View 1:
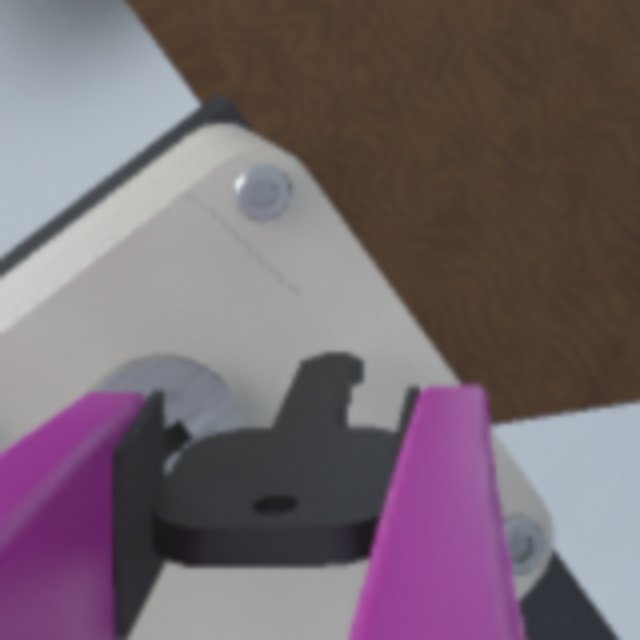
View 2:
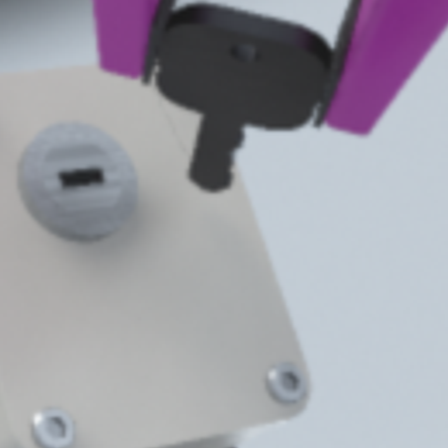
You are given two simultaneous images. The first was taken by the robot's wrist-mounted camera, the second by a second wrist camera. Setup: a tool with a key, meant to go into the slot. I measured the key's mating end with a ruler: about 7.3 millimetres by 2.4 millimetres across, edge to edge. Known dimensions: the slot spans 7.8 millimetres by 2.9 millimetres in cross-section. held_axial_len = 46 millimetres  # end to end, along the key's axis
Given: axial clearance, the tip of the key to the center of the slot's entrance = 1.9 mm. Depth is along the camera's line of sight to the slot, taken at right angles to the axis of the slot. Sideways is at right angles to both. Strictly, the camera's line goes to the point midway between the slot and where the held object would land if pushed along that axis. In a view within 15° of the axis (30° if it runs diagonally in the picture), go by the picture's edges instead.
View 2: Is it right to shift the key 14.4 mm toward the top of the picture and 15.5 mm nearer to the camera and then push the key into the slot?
Not yet. Tilt the key's tail end 16° toward the bottom of the picture and 14° further from the camera, pivoting on its leading end. Twist it 34° anticlockwise, as seen from its tail end. Then make that move, and push it straight in.
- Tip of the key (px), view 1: (337, 362)
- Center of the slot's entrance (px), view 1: (157, 452)
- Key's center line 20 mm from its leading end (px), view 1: (311, 430)
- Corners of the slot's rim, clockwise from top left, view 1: (119, 467), (179, 417), (194, 438), (134, 488)
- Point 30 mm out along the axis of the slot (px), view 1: (198, 546)
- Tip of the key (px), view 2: (209, 185)
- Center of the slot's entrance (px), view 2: (81, 177)
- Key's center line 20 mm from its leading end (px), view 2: (226, 122)
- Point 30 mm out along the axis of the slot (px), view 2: (169, 88)
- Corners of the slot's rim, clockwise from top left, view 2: (57, 172), (100, 166), (106, 183), (62, 188)
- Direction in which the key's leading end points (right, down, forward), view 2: [0.08, 0.40, 0.91]
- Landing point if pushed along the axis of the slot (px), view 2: (203, 189)
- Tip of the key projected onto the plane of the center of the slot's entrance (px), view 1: (333, 358)

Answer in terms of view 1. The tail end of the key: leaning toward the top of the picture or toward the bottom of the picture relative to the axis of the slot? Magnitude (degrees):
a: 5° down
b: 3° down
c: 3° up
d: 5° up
a

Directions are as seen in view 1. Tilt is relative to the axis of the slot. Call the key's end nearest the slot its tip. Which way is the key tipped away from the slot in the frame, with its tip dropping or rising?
rising
